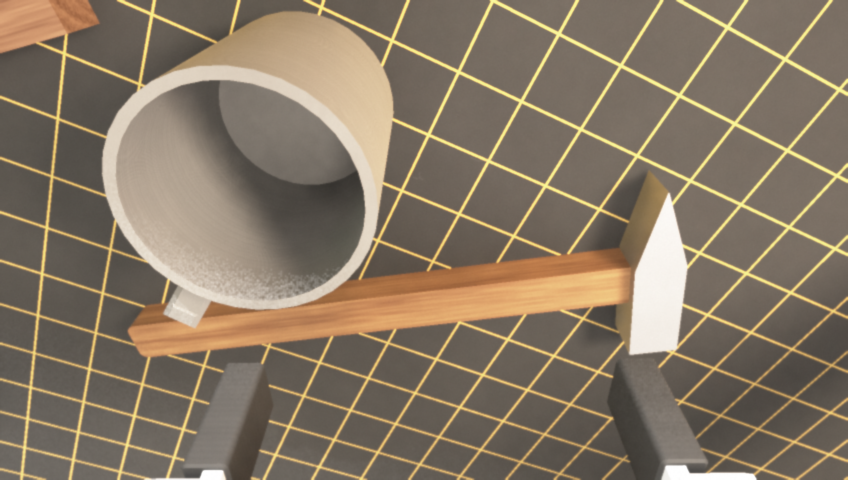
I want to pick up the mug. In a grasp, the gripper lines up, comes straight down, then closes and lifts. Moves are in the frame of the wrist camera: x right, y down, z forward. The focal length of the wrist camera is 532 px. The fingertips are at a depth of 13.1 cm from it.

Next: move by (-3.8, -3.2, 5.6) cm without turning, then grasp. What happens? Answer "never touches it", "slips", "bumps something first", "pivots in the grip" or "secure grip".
bumps something first

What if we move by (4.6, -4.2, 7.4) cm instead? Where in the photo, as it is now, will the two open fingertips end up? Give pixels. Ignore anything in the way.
(445, 225) and (663, 222)

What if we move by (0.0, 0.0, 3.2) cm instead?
(298, 356) and (572, 353)

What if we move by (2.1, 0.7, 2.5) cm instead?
(365, 384) and (651, 381)

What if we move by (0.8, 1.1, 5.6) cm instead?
(337, 371) and (576, 368)
